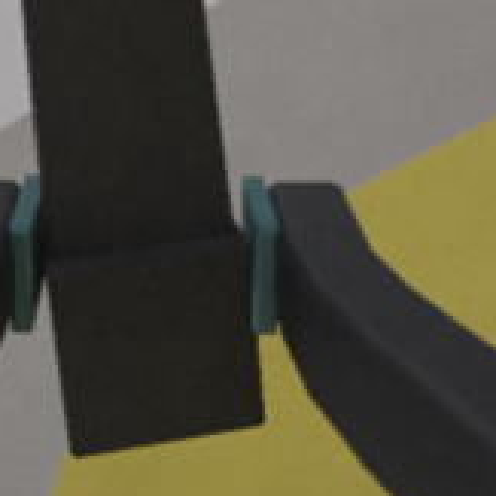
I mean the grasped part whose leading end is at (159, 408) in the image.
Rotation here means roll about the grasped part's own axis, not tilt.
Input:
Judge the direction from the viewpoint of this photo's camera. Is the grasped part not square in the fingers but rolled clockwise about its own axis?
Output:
No
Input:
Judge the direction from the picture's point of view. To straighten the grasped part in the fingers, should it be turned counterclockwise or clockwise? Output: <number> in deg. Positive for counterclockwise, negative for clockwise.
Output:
-8.3
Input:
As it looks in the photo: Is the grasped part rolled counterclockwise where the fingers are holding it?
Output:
Yes
